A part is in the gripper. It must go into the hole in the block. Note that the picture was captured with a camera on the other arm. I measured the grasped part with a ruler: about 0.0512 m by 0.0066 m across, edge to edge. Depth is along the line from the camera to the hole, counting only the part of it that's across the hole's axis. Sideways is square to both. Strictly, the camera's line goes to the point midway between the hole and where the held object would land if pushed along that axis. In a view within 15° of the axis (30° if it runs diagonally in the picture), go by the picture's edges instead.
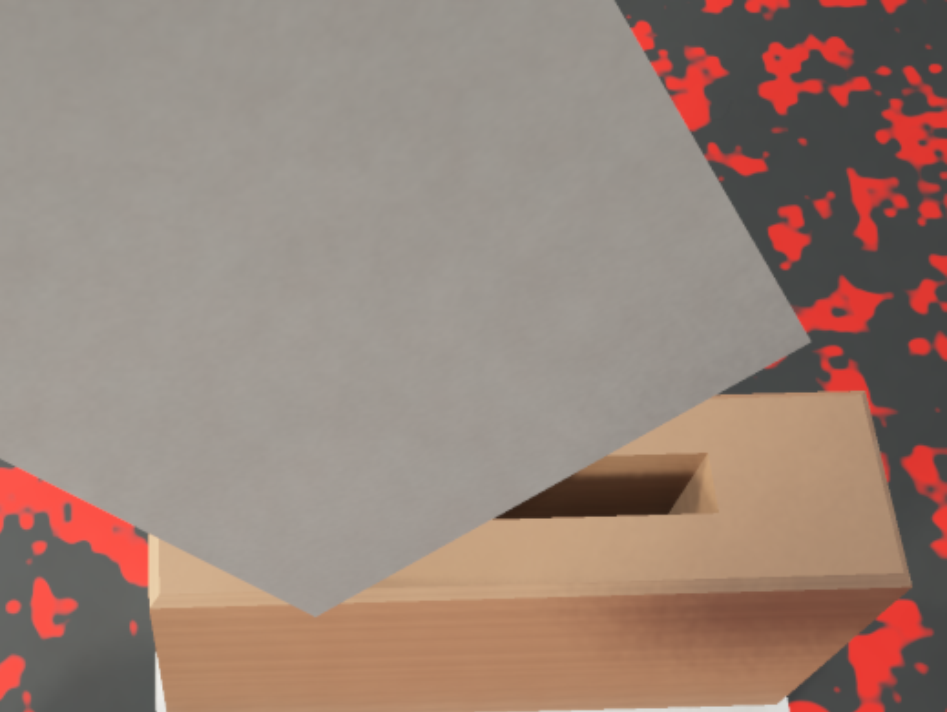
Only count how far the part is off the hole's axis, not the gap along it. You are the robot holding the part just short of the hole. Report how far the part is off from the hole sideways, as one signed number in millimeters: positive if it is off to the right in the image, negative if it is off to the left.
+5 mm
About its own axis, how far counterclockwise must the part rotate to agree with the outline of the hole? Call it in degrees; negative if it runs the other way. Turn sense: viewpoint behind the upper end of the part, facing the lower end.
-15
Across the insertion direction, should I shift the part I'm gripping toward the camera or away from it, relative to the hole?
I should shift it away from the camera.
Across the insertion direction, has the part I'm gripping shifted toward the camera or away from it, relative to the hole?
It has shifted toward the camera.
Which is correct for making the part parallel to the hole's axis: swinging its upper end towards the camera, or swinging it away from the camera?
away
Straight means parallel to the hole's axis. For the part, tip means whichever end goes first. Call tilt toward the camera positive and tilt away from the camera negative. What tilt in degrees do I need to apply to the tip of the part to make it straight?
+17°
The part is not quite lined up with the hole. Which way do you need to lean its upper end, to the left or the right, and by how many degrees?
To the right, 30°
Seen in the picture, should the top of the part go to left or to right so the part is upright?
right
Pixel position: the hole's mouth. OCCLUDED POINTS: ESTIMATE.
(466, 489)
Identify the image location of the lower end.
(531, 462)
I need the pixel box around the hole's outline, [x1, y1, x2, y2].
[218, 452, 719, 527]
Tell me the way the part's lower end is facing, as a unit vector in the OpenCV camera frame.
[0.56, 0.29, 0.78]
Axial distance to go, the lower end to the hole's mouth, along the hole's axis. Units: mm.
16 mm
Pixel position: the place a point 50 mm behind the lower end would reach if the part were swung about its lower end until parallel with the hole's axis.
(690, 74)
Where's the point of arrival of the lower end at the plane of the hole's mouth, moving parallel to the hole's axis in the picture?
(502, 533)
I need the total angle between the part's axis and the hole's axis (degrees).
34°
